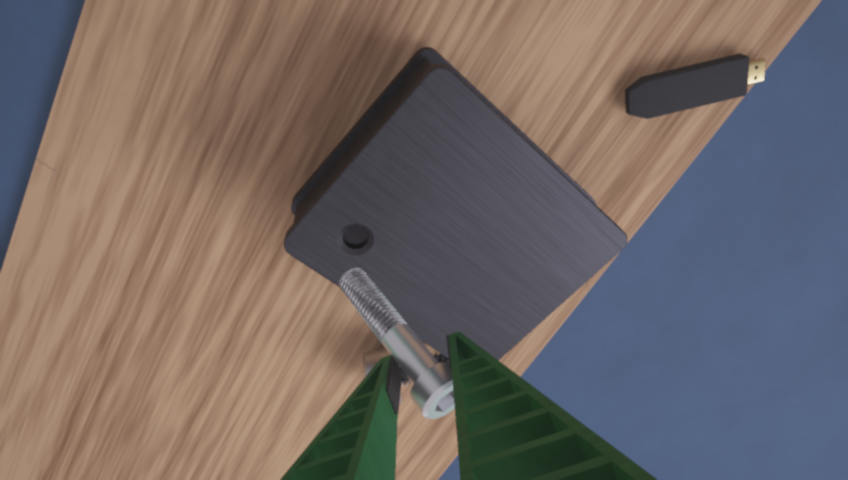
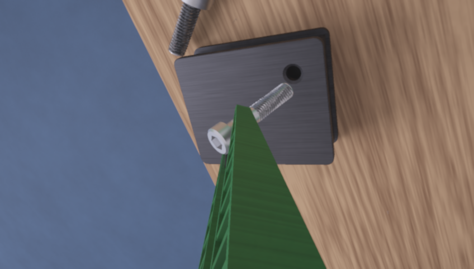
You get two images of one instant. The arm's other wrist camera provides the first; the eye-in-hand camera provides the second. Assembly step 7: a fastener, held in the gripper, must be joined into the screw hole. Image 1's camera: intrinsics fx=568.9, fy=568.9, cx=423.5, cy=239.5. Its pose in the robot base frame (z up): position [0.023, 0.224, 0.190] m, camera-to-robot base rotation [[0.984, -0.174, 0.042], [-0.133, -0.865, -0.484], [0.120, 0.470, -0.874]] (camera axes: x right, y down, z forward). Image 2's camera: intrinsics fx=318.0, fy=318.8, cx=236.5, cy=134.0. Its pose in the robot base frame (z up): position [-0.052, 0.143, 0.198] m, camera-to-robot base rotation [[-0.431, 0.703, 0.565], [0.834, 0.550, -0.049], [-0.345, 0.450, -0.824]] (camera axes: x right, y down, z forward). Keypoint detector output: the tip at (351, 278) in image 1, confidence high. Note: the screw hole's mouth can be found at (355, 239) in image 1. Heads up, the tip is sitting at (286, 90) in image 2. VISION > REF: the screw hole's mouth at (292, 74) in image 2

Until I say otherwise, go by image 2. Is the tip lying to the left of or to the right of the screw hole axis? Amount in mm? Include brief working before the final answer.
Tip at (286, 90), screw hole at (292, 74)
Gap along the axis ≈ 25.3 mm
Pushed straight in, it lands at (297, 74)
Its miss has a component of 4.1 px right
Scale that way ≈ 1.86 px/mm
Offset = 4.1 / 1.86 = 2.2 mm
Final answer: Right, 2.2 mm
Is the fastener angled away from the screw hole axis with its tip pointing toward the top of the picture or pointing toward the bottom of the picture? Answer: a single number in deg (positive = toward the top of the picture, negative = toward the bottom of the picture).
15
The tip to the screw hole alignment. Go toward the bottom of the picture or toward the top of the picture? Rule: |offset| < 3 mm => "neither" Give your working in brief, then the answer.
Tip at (286, 90), screw hole at (292, 74)
Gap along the axis ≈ 25.3 mm
Pushed straight in, it lands at (297, 74)
Its miss has a component of 0.5 px toward the top of the picture
Scale that way ≈ 1.82 px/mm
Offset = 0.5 / 1.82 = 0.3 mm
Final answer: neither
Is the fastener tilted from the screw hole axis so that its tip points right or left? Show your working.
Tip at (286, 90)
30 mm back along its center line: (242, 123)
If it were straight, that would be at (270, 115)
The difference has a component of 30.8 px left
At about 2.37 px/mm, that's 30.8 / 2.37 = 13.0 mm
Its tail end leans asin(13.0 / 30) = 26° that way, so its tip points right
Final answer: Right
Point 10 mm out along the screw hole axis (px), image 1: (356, 255)
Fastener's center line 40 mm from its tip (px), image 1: (435, 385)
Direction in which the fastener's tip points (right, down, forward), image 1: [-0.56, -0.57, 0.61]
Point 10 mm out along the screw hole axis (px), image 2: (289, 79)
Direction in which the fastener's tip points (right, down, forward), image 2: [0.71, -0.54, 0.46]
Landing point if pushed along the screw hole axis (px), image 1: (350, 235)
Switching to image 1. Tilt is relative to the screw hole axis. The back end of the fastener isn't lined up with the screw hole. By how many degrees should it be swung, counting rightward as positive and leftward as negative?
-28°
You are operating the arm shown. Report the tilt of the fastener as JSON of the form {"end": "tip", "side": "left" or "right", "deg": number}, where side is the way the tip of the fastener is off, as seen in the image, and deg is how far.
{"end": "tip", "side": "left", "deg": 28}
